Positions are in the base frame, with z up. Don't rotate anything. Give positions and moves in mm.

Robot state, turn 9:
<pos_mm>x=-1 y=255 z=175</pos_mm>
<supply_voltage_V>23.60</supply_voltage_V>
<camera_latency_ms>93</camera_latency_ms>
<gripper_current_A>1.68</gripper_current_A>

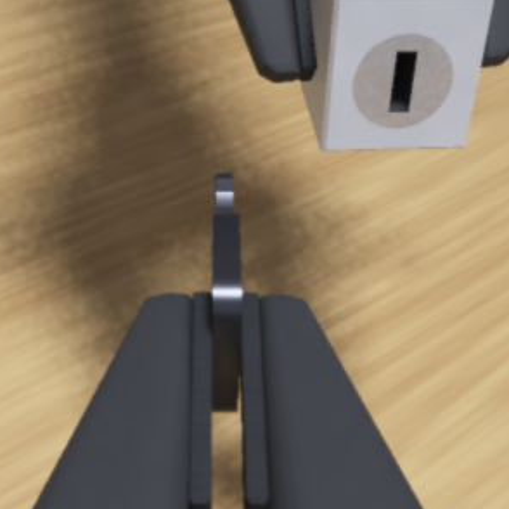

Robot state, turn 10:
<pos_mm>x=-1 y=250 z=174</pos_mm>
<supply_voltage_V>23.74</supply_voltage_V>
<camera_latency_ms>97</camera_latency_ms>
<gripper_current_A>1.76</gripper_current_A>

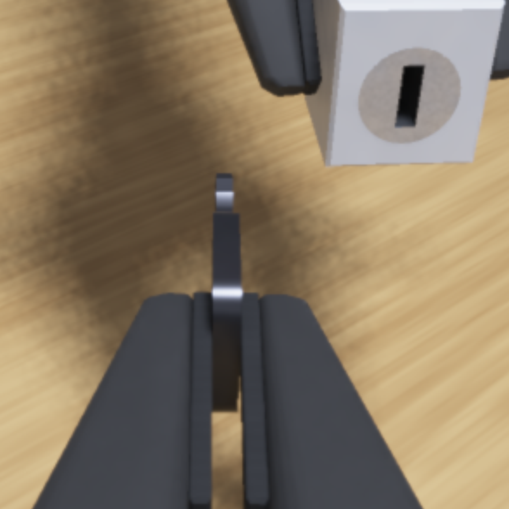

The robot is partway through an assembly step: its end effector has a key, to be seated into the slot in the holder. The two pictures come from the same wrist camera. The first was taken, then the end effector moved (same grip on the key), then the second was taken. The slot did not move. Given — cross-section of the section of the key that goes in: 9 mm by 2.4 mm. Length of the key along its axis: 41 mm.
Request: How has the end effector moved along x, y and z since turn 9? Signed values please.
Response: x=0 y=-5 z=-1
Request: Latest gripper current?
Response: 1.76 A
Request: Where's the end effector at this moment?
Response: x=-1 y=250 z=174
